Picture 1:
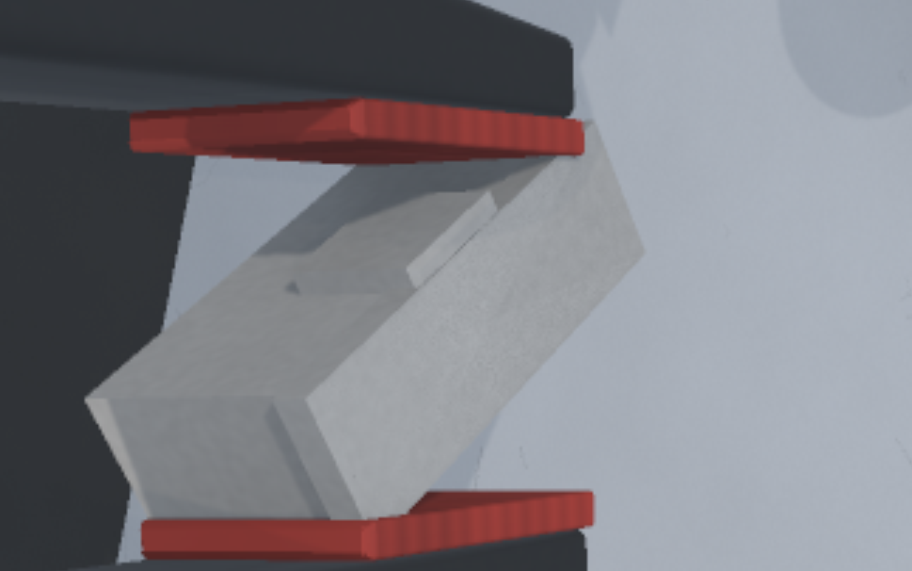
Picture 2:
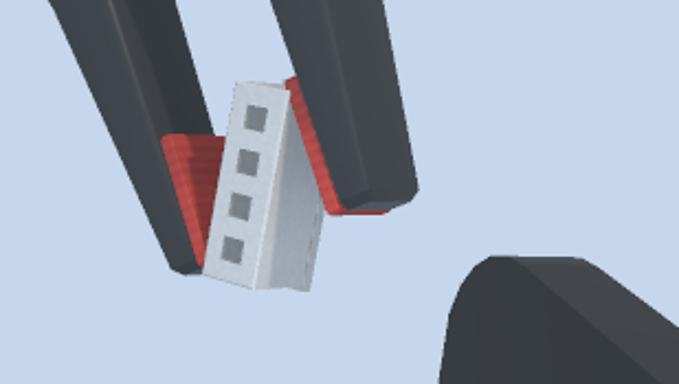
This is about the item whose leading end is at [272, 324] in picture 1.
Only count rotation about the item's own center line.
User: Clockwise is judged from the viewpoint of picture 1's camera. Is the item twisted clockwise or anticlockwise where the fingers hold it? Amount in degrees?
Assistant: Anticlockwise, 32°
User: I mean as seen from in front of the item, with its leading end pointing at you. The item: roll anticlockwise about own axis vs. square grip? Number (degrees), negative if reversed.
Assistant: -32
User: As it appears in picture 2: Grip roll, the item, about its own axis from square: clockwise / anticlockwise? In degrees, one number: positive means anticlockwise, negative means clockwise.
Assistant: -32
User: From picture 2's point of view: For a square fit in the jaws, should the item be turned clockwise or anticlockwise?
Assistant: Anticlockwise
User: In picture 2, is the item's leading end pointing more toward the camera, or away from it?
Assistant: Toward
